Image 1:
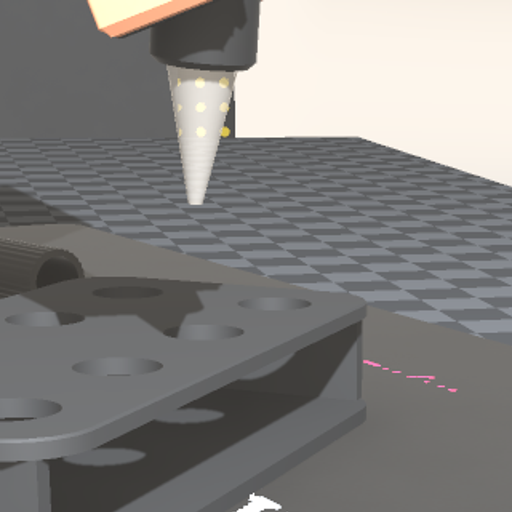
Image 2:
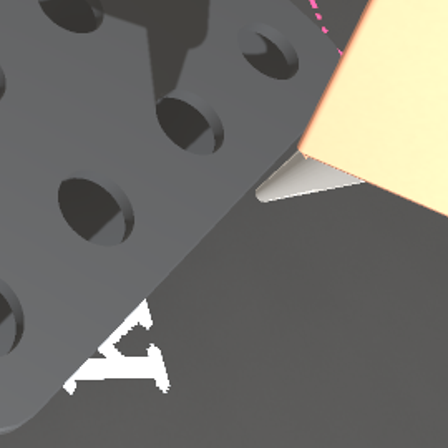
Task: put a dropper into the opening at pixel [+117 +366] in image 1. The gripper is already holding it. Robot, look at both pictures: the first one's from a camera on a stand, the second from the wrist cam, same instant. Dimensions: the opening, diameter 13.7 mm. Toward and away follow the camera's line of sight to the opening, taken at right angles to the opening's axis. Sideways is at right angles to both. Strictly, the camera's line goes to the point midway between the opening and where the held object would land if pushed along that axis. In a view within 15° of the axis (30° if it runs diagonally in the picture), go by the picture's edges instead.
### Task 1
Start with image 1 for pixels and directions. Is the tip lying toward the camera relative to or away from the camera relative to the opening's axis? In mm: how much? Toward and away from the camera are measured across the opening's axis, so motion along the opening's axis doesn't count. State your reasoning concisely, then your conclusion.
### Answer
Image 1: tip at (195, 203), opening at (117, 366)
Image 2: tip at (261, 194), opening at (96, 207)
Let g be the gap along the axis, d the offset away from image 1's camera, and s the offset to the right in image 1
s ≈ 12.1 mm
In image 1 it looks 23.5 mm out along the axis: 0.98 g + 0.21 d = 23.5
In image 2 it looks 17.7 mm out along the axis: 0.67 g + 0.65 d + 0.35 s = 17.7
Solving: g = 25.1 mm, d = -5.1 mm
So: Toward, 5.1 mm
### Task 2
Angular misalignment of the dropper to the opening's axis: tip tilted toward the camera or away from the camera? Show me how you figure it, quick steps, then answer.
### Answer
If it were straight, the dropper would be seen about 83° from end-on
It's seen about 78° from end-on
Its rear end leans 83 - 78 = 5° toward the camera, so its tip points away from the camera
So: Away
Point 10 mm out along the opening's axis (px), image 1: (115, 301)
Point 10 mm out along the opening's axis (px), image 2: (129, 178)
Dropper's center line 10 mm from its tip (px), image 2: (315, 167)
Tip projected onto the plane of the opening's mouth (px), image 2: (158, 267)
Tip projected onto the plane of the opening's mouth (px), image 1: (199, 372)
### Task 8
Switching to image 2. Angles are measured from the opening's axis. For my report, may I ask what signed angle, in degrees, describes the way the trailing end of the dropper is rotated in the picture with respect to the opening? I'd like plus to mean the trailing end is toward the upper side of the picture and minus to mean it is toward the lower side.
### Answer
-6°
